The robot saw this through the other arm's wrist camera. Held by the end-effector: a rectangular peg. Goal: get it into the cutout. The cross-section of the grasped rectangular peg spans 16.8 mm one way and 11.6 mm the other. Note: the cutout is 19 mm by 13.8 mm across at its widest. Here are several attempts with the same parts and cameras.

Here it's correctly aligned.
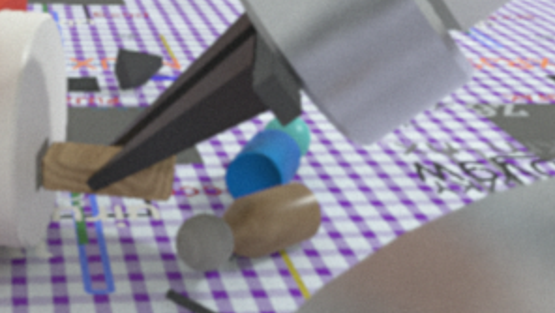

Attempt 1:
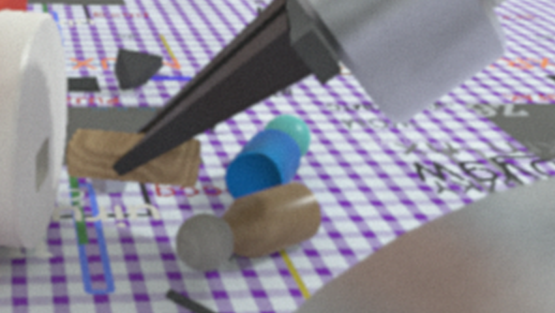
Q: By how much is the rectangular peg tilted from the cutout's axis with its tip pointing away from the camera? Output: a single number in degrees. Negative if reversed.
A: 0

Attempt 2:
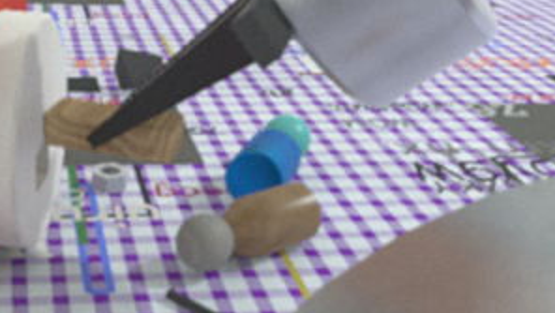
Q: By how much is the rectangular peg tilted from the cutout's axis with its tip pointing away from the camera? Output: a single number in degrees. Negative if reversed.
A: +8

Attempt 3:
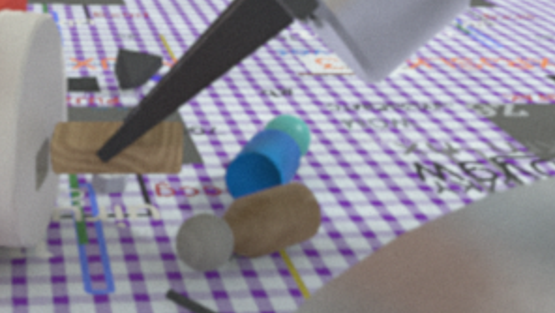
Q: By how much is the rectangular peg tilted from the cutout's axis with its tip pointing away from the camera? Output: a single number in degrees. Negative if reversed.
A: -2

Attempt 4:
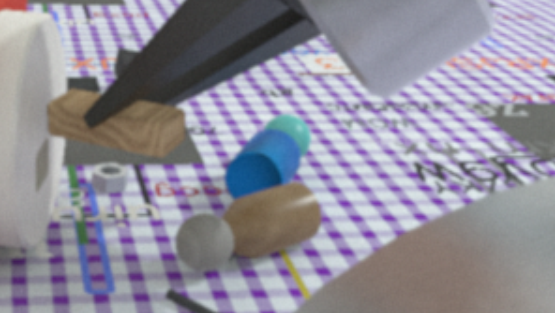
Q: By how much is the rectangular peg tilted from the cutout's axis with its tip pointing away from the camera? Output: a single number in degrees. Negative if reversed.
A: +18

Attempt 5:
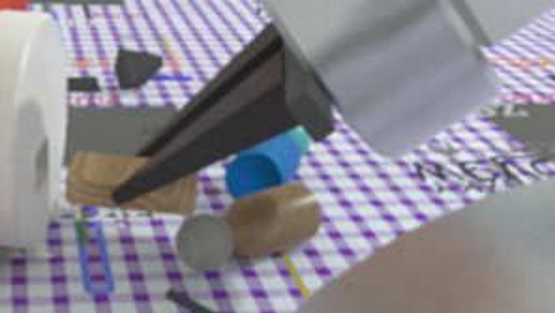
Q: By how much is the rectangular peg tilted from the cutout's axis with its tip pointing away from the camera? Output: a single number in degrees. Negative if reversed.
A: 0

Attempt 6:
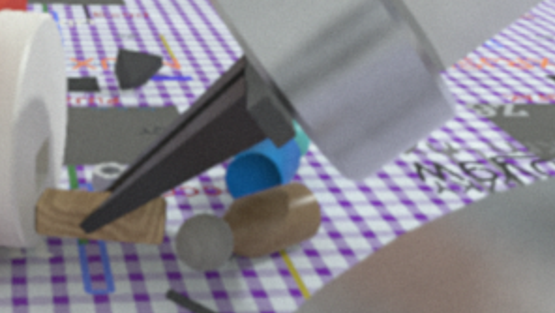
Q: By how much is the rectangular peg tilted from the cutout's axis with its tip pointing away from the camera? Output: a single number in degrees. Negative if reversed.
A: -1

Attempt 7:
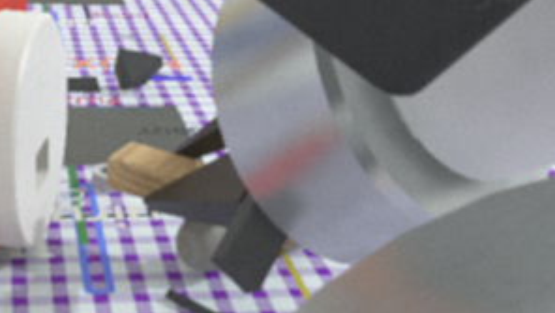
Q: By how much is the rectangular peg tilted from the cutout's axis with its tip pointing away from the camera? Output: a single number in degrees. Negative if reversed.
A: +18
